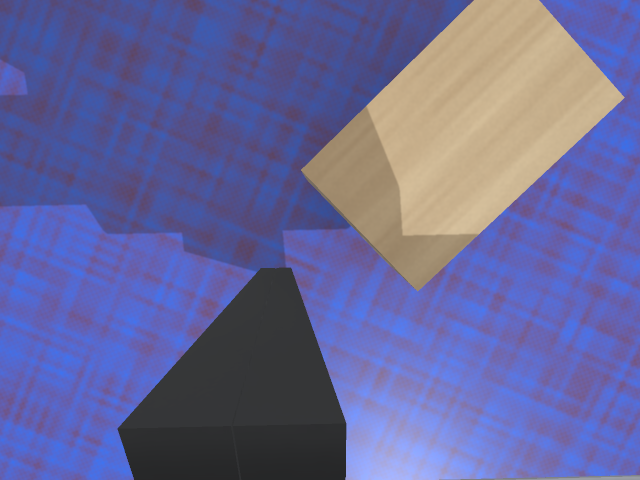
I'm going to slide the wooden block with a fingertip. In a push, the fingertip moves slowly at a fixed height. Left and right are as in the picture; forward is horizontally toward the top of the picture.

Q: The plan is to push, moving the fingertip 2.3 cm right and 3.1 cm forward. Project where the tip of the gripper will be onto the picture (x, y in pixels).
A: (377, 162)

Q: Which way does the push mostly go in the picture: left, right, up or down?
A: up

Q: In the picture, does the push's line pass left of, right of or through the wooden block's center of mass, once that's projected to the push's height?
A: Left of it

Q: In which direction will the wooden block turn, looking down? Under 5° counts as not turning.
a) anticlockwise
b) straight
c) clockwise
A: c
